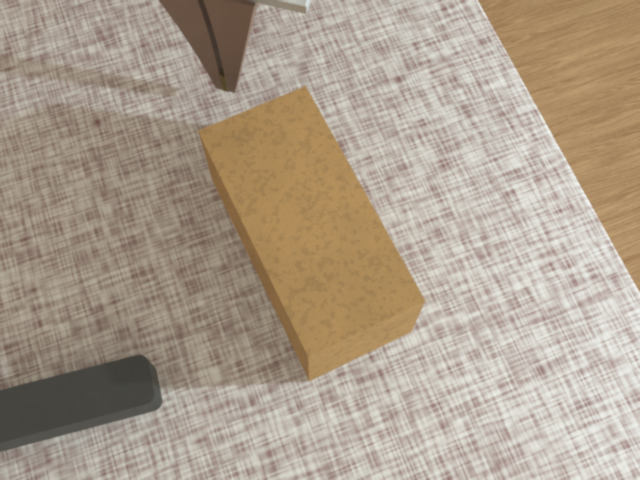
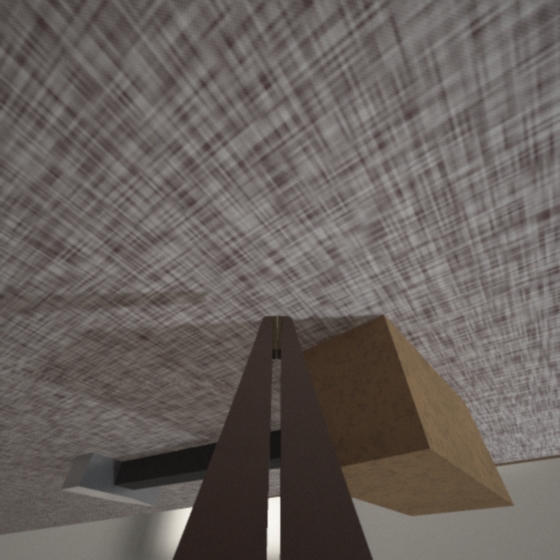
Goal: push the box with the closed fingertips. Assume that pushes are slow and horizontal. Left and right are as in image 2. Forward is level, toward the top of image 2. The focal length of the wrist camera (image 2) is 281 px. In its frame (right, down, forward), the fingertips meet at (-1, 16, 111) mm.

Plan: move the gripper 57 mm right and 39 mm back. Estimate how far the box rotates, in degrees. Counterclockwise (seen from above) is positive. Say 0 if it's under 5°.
-16

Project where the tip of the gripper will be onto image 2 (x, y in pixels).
(395, 371)

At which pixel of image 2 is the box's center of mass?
(399, 431)
